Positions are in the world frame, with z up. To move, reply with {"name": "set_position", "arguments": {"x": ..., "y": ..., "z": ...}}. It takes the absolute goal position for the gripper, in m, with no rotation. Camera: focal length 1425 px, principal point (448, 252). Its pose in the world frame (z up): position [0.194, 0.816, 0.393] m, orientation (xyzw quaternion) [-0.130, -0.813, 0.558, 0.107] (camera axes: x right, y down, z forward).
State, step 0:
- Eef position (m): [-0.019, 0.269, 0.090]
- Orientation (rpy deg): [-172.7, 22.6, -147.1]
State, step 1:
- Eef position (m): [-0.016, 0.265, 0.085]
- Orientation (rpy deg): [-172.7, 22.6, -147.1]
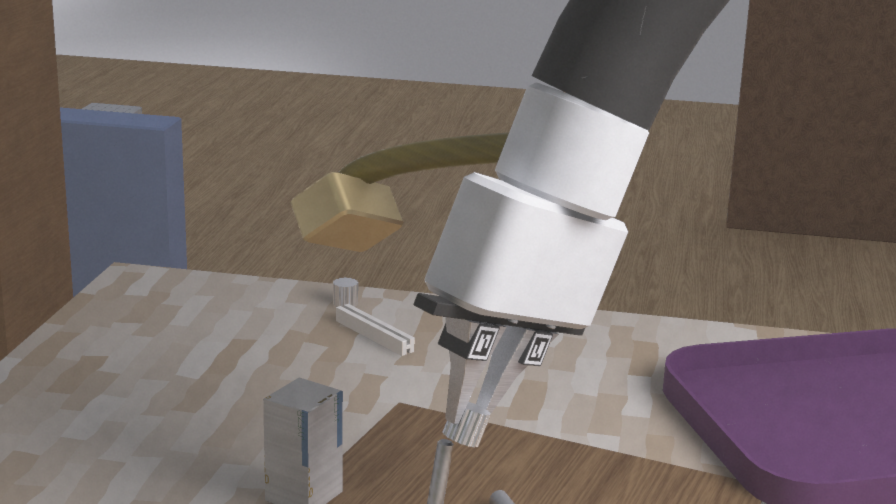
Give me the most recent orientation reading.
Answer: [-172.7, 22.6, -147.1]
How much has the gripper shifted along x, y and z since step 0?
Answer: [0.003, -0.004, -0.005]
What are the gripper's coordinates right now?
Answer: [-0.016, 0.265, 0.085]
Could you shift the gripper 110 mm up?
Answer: {"name": "set_position", "arguments": {"x": -0.016, "y": 0.265, "z": 0.195}}
